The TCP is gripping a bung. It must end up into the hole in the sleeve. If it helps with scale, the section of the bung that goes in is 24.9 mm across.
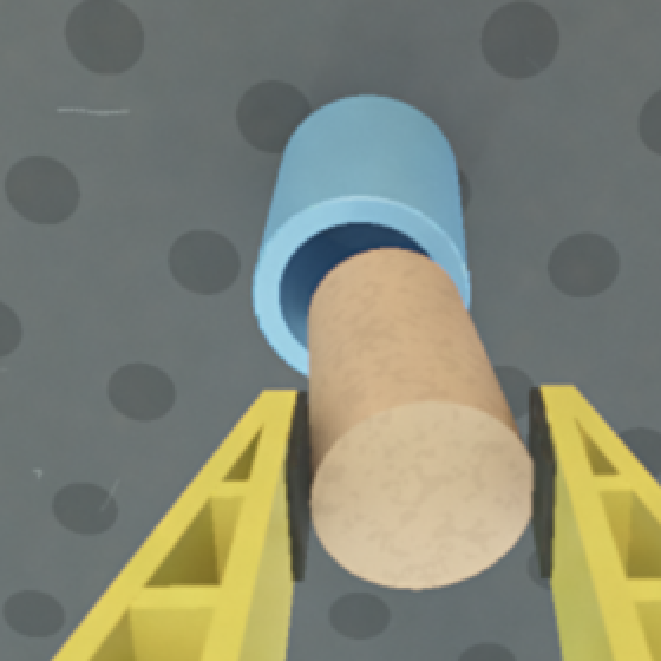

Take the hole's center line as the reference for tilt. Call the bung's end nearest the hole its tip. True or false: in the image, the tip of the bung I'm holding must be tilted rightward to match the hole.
True

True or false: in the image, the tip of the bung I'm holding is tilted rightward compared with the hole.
False

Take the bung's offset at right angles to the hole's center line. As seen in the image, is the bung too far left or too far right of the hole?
Too far right
